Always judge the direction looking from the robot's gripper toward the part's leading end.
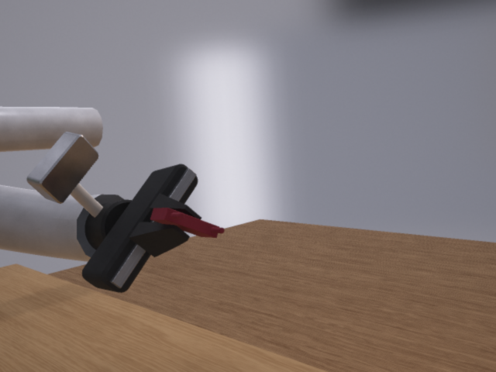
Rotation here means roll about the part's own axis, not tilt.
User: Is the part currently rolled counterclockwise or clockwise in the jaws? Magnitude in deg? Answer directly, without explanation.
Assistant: Clockwise, 19°
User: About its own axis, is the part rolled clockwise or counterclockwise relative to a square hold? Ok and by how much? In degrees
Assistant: Clockwise, 19°
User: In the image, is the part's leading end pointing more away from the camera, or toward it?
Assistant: Toward
